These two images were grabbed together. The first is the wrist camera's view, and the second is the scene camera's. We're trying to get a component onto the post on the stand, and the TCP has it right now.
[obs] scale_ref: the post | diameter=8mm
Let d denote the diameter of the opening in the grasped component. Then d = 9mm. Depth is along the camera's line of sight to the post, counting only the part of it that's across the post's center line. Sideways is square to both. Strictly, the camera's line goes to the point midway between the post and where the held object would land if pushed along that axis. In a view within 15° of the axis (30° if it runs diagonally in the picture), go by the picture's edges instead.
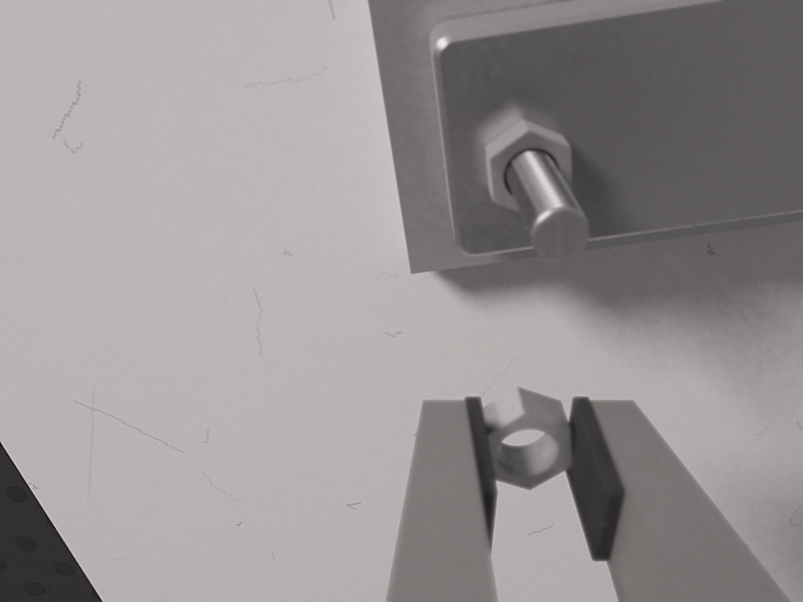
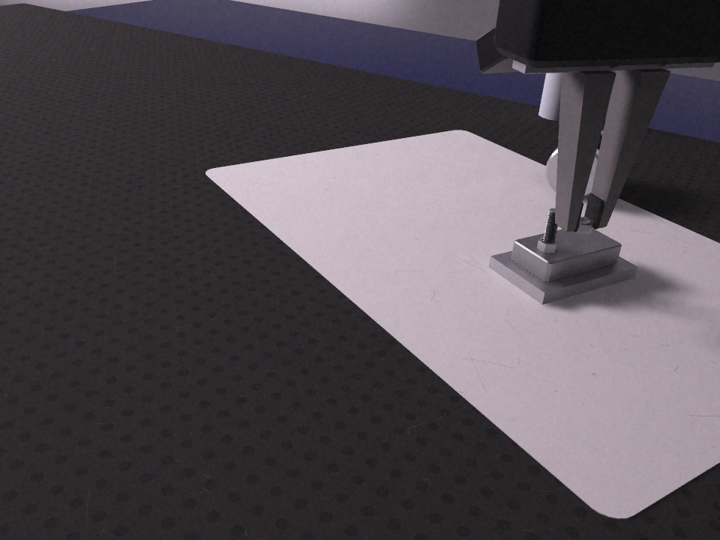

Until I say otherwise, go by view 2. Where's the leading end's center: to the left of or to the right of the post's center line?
Right
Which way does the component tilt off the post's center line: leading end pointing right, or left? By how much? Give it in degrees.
0°
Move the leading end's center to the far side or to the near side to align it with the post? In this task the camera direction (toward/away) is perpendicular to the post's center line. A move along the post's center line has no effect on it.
Far side
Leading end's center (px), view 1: [519, 423]
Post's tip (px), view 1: [561, 235]
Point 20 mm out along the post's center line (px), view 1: [598, 311]
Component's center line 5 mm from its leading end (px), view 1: [525, 445]
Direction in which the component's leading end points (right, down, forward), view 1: [-0.02, -0.50, 0.86]
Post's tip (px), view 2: [555, 210]
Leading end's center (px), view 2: [580, 230]
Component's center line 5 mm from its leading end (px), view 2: [581, 223]
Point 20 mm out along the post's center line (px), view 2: [560, 183]
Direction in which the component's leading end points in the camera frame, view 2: [-0.06, 0.87, 0.48]
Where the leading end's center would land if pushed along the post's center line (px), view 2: [580, 230]
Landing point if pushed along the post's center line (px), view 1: [519, 423]
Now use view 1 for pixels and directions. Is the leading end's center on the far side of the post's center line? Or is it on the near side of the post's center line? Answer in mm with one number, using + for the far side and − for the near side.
28.7
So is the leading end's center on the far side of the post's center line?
Yes
